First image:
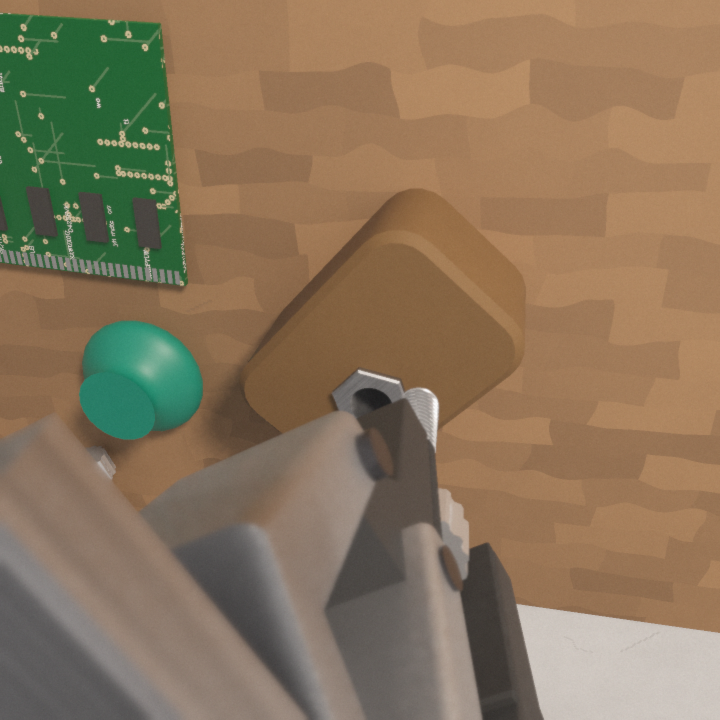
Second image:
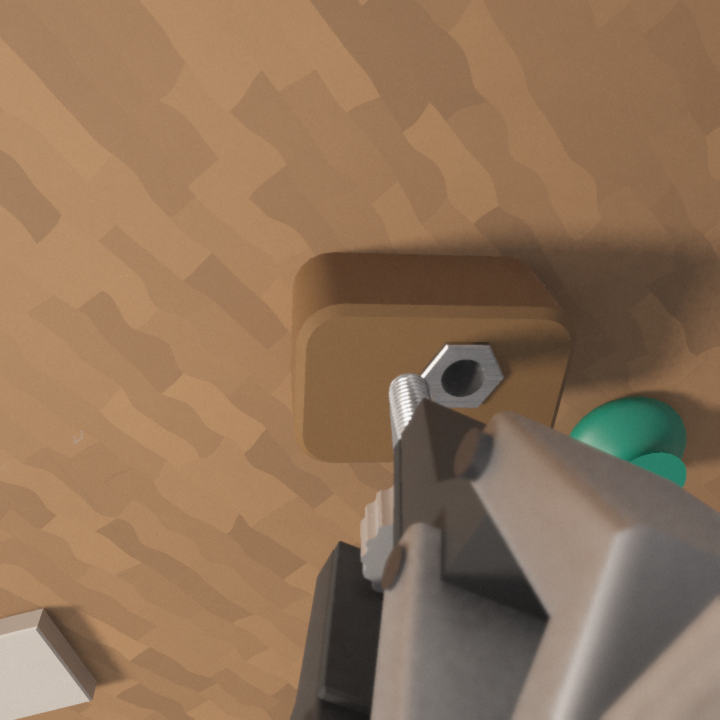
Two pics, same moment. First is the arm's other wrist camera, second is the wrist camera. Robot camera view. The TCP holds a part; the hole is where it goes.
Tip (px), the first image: (419, 404)
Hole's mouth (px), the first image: (371, 406)
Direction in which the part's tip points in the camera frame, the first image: [0.14, -0.44, 0.89]
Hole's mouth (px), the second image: (463, 378)
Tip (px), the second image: (409, 389)
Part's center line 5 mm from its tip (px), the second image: (410, 404)
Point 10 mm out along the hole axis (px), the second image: (475, 406)
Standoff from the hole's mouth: 9 mm
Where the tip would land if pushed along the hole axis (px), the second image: (401, 365)
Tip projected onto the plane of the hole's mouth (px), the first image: (424, 380)
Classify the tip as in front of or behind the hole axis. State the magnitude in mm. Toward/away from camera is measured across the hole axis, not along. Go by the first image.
In front, 10 mm
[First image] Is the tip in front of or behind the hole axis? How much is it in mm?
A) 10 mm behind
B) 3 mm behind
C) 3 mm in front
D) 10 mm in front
D
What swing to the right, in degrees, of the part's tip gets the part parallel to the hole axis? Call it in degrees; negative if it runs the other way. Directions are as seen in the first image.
+3
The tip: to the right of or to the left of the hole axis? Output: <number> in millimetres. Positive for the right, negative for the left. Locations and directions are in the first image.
+9
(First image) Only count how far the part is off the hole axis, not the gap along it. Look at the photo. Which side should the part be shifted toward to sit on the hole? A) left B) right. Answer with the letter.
A
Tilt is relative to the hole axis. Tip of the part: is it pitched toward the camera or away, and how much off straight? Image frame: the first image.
Away, 5°
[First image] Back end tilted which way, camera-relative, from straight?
Toward the camera.
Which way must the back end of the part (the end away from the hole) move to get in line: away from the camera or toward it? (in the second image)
Away from the camera
